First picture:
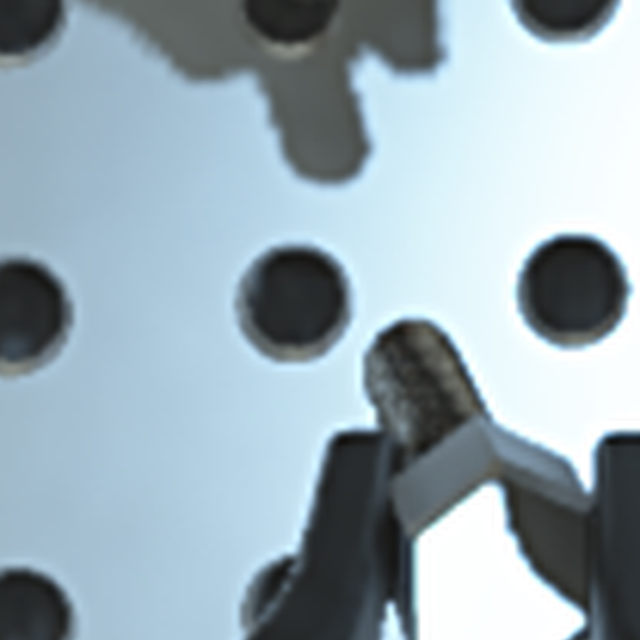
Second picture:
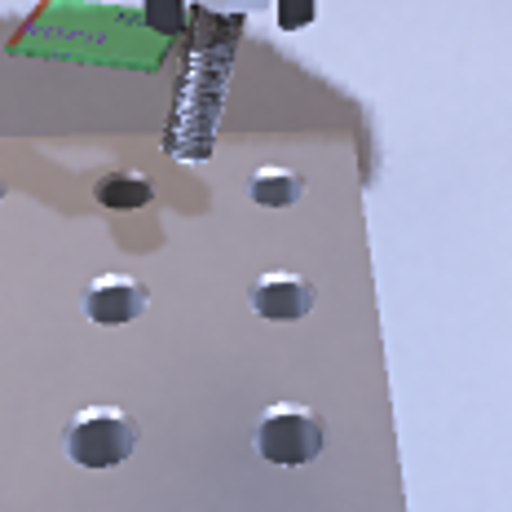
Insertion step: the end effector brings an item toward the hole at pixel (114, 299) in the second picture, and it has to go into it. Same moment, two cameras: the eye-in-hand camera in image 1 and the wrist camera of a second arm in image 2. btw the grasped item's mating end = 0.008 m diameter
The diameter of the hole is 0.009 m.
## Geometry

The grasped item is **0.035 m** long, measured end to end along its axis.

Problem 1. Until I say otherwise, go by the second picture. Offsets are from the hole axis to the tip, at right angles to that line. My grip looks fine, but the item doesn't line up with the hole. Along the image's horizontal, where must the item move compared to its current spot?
To the left of it.

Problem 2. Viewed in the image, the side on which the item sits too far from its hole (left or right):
Right

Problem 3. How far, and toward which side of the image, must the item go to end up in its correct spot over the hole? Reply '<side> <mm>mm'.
left 12.1mm

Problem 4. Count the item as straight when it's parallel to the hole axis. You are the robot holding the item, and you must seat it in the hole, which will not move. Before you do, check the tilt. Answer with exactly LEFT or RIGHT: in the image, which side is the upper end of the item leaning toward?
RIGHT

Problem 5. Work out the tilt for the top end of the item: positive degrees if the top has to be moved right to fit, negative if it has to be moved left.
-13°

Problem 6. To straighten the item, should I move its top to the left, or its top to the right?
Top to the left

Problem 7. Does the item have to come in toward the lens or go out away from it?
in

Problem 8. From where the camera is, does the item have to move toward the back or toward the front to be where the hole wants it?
front
